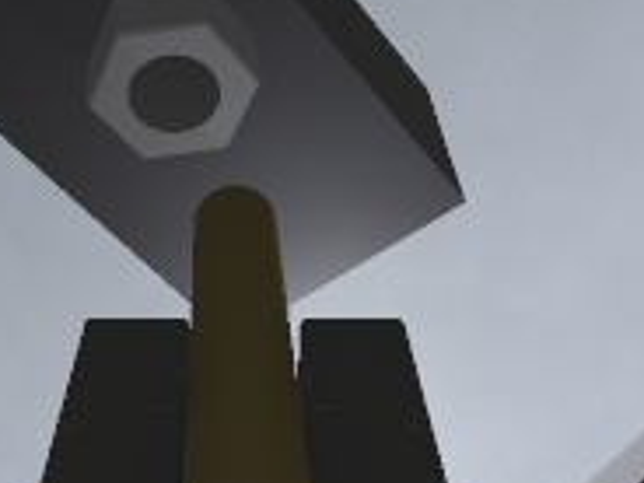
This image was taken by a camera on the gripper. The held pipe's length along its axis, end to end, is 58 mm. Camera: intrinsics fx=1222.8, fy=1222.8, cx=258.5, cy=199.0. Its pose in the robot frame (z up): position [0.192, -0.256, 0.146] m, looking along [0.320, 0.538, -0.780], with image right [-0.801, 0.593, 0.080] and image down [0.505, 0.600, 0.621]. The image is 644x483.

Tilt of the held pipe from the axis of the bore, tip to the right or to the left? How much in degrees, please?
2° right
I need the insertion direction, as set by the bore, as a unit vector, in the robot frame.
[0.00, 0.00, -1.00]
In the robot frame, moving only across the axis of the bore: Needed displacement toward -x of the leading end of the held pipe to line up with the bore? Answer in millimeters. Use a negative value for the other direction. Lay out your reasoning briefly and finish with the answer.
Move to the right ≈ -5.6 mm, along [-0.82, 0.57, 0.00]
Move away from the viewer ≈ -15.5 mm, along [0.57, 0.82, 0.00]
x: -5.6 × -0.82 + -15.5 × 0.57 = -4.2 mm
=> 4.2
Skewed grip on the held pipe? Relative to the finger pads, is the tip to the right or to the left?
Left
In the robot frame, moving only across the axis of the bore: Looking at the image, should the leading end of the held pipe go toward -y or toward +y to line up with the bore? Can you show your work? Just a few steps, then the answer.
Move to the right ≈ -5.6 mm, along [-0.82, 0.57, 0.00]
Move away from the viewer ≈ -15.5 mm, along [0.57, 0.82, 0.00]
y: -5.6 × 0.57 + -15.5 × 0.82 = -15.9 mm
=> -y
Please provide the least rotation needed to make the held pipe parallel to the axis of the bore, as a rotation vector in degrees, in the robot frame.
[-14, 8, 0]
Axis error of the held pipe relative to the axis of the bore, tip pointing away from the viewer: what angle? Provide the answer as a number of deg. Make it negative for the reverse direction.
16
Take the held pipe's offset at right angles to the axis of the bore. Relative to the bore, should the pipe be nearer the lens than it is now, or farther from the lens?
Nearer
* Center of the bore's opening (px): [174, 94]
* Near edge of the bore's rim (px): [170, 55]
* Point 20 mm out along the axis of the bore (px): [179, 212]
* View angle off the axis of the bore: 34°
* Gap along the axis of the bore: 3.7 mm
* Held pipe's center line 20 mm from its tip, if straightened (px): [248, 350]
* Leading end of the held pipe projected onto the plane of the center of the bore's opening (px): [233, 203]
